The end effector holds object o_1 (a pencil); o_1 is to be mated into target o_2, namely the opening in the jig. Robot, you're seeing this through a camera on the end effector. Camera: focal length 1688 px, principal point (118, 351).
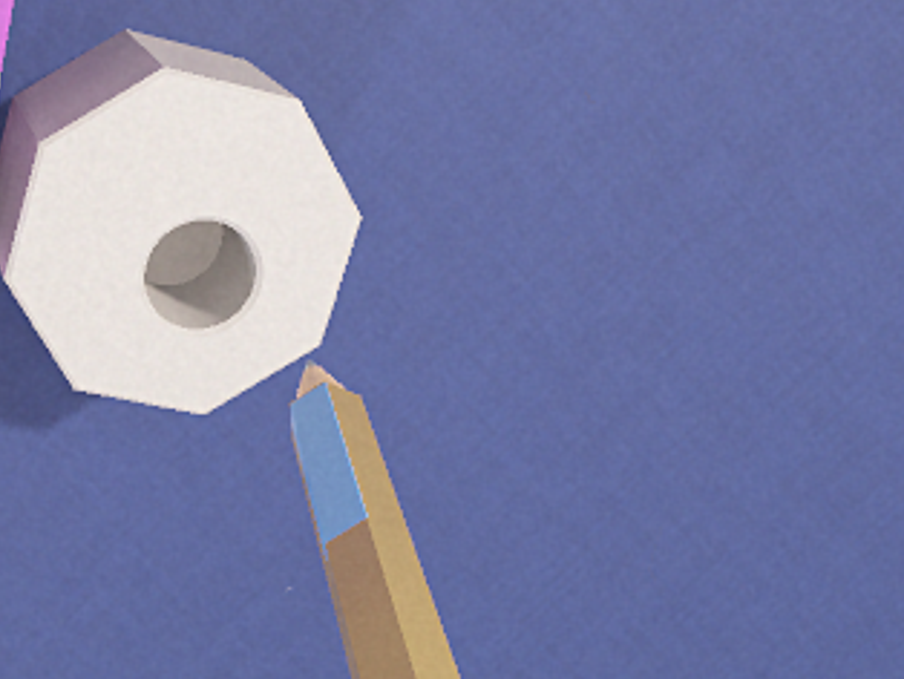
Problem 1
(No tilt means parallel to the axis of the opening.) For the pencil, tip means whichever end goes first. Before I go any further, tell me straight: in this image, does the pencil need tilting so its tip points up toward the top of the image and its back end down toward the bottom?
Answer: No
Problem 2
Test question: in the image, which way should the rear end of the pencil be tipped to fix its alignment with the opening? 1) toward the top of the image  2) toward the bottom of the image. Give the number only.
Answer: 1
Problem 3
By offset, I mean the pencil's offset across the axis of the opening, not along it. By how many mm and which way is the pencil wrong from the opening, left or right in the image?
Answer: 5.1 mm right
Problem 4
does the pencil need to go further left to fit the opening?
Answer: yes
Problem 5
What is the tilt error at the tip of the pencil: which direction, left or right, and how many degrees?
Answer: Right, 9.3°
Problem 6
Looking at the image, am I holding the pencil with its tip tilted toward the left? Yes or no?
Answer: No
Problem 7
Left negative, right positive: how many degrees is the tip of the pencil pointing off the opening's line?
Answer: 9.3°
